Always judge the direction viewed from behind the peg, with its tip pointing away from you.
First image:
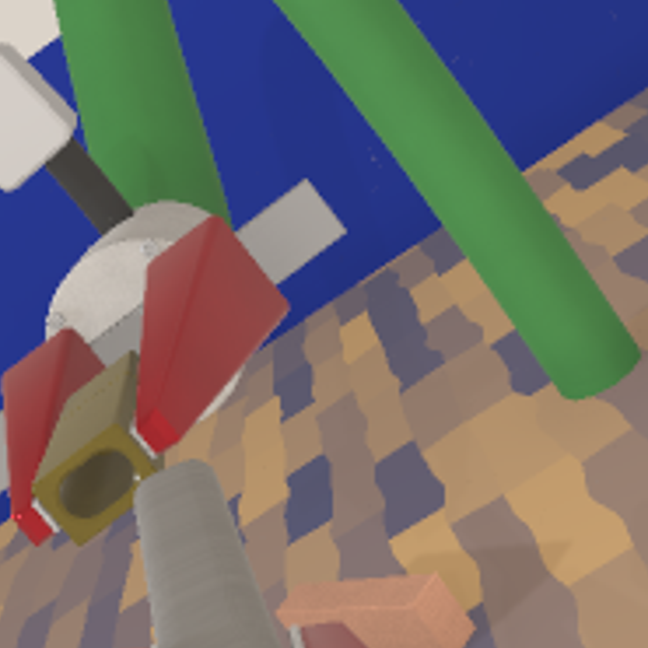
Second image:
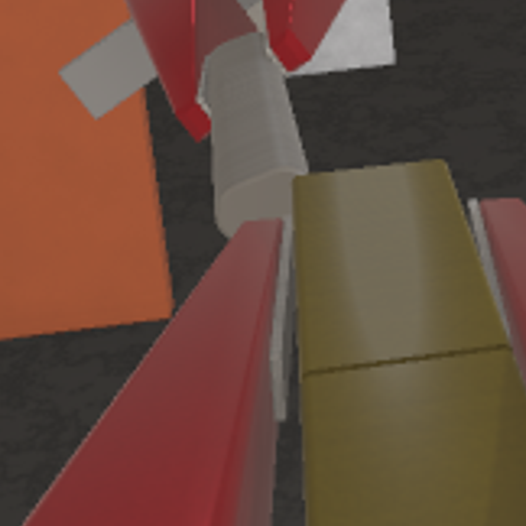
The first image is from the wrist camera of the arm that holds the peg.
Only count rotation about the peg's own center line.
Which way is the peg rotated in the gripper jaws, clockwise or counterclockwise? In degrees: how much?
16 deg counterclockwise
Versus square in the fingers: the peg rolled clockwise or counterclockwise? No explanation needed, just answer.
counterclockwise
